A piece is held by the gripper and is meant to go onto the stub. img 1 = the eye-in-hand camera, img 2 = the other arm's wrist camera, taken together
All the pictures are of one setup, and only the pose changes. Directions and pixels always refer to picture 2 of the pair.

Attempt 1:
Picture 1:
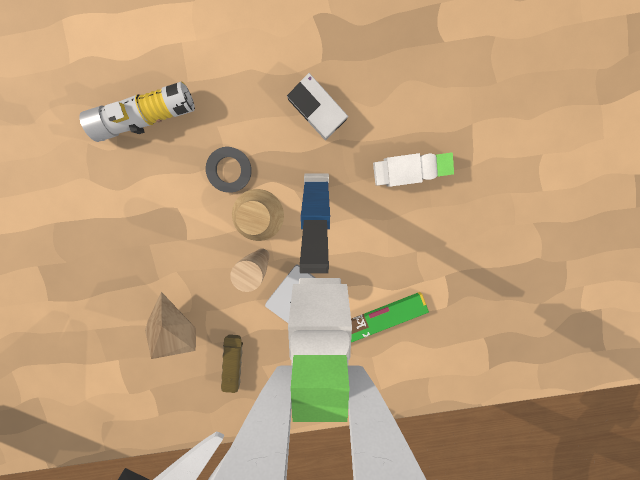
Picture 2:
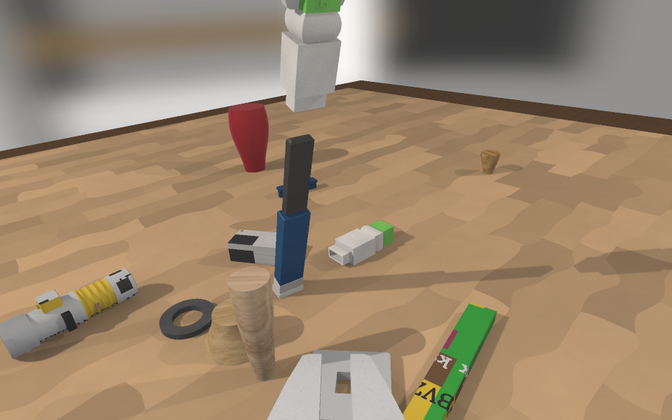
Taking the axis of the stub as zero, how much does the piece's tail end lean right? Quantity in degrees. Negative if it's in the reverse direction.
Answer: 0
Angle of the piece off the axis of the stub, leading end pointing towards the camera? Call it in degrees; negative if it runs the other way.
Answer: 0
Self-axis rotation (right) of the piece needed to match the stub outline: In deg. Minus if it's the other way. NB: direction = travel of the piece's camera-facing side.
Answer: -1
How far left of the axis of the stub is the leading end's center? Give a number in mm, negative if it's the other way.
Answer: -1.3

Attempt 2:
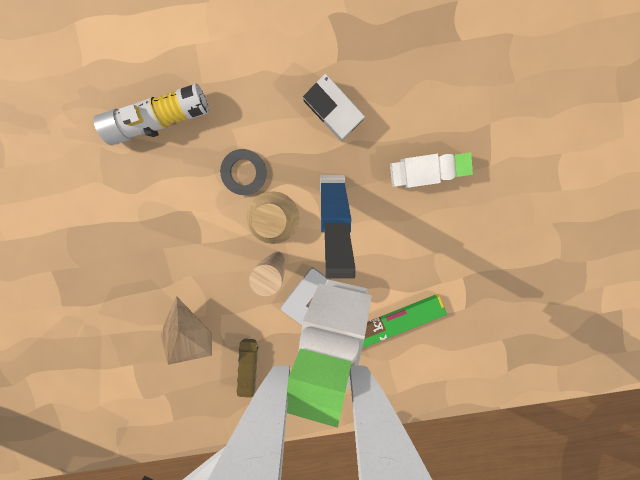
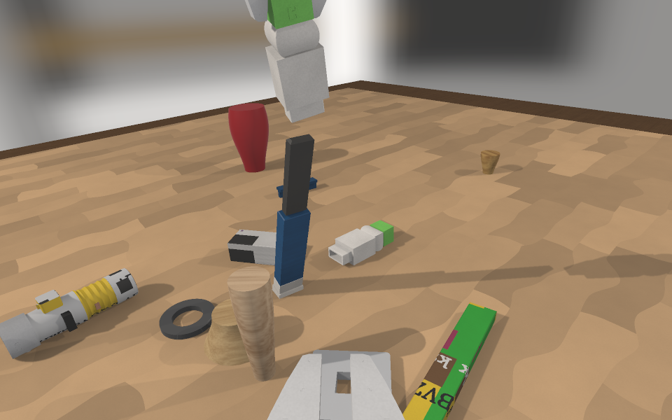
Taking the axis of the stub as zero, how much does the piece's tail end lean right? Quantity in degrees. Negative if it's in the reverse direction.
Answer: -13
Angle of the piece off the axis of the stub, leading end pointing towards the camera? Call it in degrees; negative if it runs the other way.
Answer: -4
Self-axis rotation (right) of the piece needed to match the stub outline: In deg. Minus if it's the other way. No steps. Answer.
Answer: 6
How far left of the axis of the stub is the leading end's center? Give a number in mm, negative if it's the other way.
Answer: -1.4

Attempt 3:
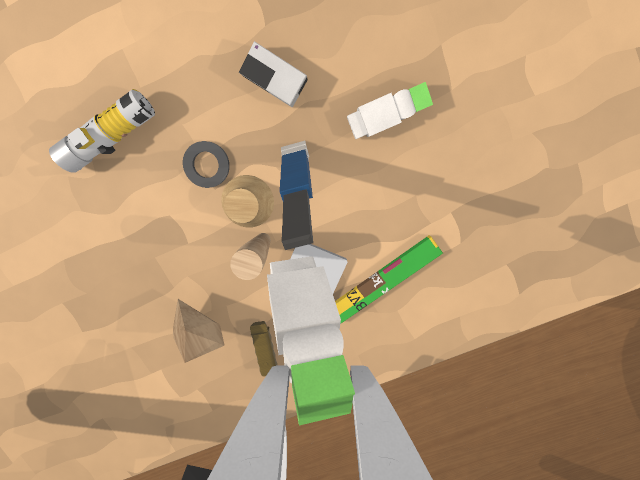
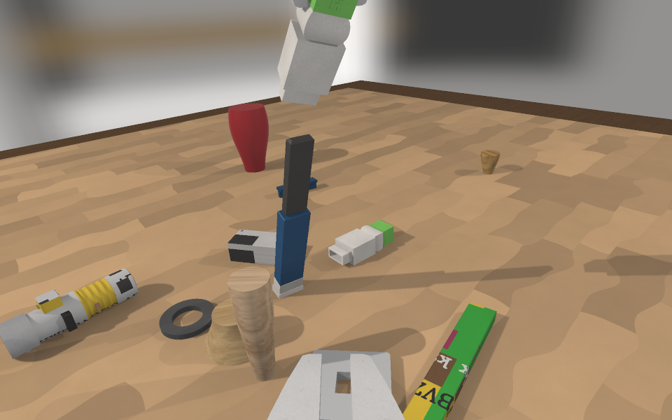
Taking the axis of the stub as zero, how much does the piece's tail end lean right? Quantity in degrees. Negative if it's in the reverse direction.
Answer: 12
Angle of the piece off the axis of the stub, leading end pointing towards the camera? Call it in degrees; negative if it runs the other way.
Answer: -8
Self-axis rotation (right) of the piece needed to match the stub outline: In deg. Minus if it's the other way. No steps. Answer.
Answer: 14
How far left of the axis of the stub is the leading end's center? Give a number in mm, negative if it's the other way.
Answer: 3.6

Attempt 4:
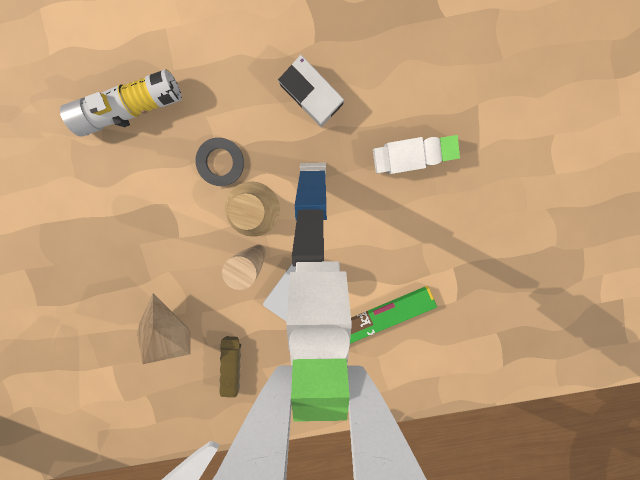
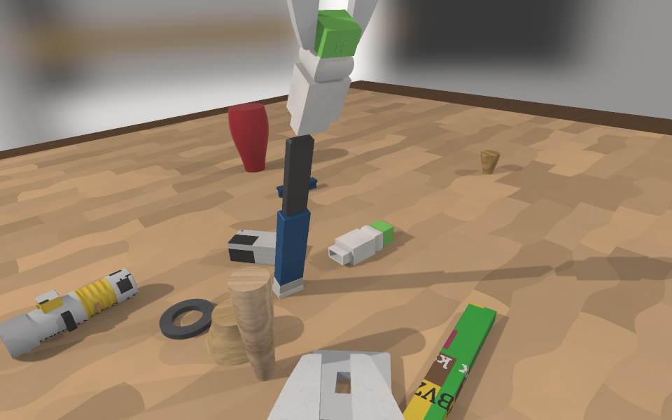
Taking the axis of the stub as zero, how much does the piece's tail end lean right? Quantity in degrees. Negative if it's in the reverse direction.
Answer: 7
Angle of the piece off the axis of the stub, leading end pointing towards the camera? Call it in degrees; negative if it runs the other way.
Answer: -10
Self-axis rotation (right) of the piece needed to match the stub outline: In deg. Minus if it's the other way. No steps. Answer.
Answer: 1
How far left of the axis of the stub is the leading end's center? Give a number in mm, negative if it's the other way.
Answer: -4.4
